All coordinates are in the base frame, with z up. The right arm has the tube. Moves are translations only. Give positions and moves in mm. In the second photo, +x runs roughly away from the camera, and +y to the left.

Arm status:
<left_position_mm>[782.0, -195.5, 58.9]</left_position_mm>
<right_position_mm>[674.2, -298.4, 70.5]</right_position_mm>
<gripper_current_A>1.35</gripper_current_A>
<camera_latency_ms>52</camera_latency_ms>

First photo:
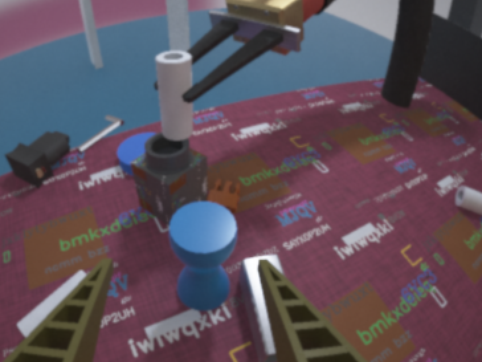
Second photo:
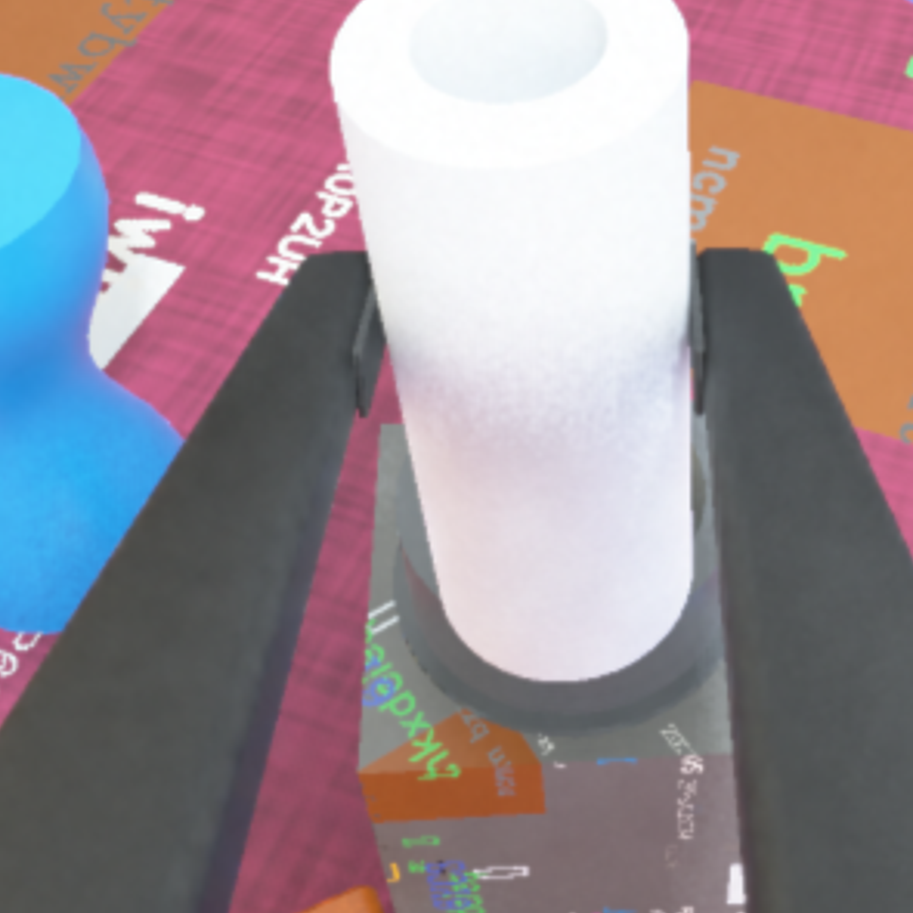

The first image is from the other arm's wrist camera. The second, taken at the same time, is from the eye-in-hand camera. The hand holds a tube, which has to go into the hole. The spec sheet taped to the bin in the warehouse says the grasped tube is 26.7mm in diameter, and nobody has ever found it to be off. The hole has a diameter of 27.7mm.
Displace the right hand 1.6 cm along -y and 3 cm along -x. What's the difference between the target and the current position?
[-30.0, -16.0, 0.0]
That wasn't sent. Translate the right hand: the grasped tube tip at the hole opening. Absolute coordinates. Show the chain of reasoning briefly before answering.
Now at [674.2, -298.4, 70.5]
Move by [13.9, -1.0, -5.4]
x: 674.2 + 13.9 = 688.1
y: -298.4 - 1.0 = -299.4
z: 70.5 - 5.4 = 65.1
Answer: [688.1, -299.4, 65.1]
